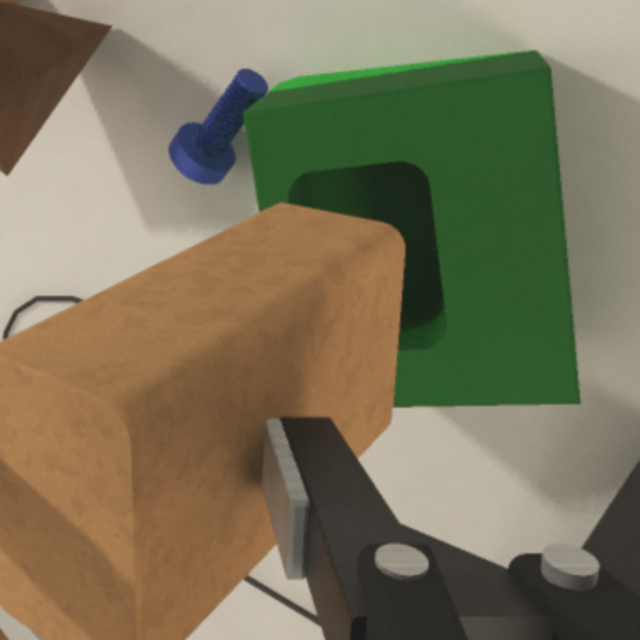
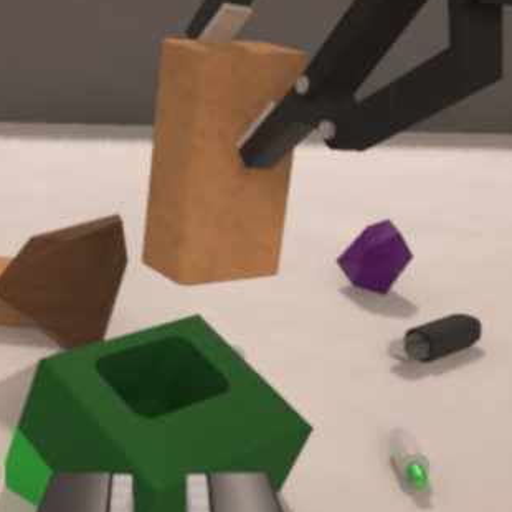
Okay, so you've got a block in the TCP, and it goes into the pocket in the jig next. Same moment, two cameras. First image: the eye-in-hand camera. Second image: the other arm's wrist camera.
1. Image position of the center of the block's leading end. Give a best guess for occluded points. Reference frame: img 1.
(329, 316)
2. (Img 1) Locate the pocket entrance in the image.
(366, 261)
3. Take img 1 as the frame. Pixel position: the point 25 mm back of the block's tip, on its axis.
(251, 374)
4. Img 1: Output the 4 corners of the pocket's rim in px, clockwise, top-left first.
(284, 174), (426, 157), (449, 348), (312, 354)
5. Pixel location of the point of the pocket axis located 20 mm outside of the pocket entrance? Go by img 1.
(357, 294)
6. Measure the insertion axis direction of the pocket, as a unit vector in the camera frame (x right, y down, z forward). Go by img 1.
[0.33, -0.27, 0.90]
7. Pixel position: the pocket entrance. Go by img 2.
(163, 374)
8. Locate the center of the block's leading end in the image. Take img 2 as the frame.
(209, 268)
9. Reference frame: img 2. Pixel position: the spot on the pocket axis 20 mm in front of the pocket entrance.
(182, 328)
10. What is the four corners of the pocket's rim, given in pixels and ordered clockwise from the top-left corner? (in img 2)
(87, 360), (181, 332), (236, 388), (142, 422)
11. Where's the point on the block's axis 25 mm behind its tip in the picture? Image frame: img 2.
(218, 189)
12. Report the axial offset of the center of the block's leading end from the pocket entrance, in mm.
41.6
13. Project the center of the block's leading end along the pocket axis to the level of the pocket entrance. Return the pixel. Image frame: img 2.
(168, 367)
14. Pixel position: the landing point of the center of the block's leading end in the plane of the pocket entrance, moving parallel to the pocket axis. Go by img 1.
(353, 243)
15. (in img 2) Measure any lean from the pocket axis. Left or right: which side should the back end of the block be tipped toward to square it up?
Right
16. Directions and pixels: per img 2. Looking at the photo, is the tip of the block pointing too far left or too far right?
It's pointing too far right.
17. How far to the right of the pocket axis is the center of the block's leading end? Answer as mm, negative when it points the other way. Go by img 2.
+0.6
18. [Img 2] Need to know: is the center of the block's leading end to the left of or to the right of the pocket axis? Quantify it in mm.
0.6 mm right
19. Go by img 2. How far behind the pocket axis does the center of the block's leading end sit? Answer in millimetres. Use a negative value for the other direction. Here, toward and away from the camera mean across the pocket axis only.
+4.7
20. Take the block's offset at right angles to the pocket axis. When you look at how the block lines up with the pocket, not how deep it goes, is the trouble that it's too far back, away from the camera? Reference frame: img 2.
Yes
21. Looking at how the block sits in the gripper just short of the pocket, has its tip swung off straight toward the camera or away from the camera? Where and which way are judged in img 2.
Its tip has swung 13° toward the camera.
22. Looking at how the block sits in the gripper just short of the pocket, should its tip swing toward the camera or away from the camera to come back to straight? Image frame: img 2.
Its tip should swing 13° away from the camera.
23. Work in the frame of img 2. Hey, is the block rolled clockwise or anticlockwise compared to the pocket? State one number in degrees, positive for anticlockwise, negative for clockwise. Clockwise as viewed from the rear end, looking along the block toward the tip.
-11
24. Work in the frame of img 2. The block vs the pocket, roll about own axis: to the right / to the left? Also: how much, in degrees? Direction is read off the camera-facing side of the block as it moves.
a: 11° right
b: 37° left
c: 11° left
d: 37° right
c
